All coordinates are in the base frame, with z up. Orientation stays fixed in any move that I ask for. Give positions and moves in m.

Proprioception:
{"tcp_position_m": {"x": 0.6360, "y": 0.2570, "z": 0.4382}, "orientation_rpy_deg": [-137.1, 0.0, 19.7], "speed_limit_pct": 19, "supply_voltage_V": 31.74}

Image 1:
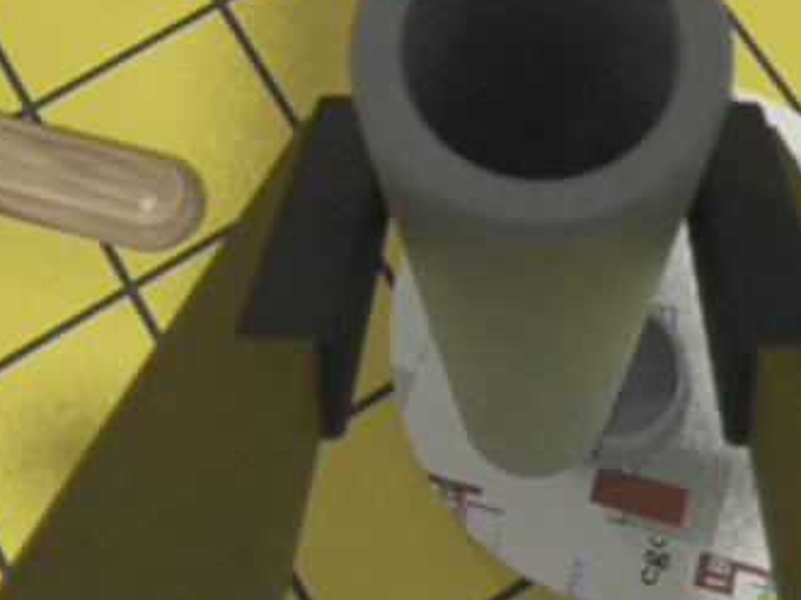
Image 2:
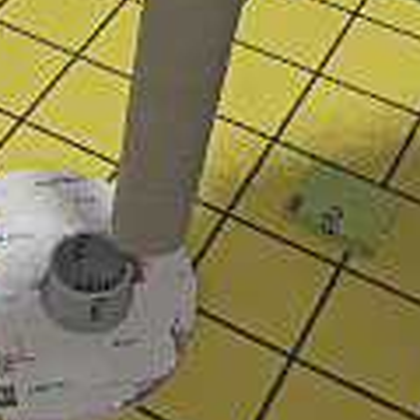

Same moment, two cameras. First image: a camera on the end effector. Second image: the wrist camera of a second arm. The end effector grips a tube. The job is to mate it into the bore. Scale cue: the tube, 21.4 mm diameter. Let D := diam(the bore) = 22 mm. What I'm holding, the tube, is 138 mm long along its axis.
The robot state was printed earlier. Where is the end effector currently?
{"x": 0.6360, "y": 0.2570, "z": 0.4382}
